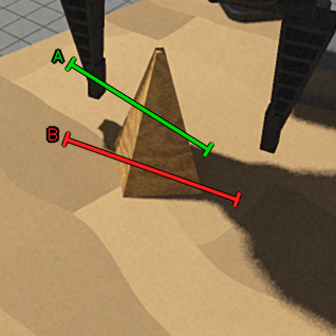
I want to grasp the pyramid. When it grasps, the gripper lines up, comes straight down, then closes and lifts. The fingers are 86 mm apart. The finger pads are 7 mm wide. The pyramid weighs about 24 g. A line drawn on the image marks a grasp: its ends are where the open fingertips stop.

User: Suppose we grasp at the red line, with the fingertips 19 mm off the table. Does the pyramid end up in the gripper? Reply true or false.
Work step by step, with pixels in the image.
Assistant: Open fingertips: [66, 139] and [236, 199]
Way in: clear.
The fingers overlap it by 9 mm from their tips.
They meet a corner or a slope.
That's too steep for friction to hold.
Answer: false
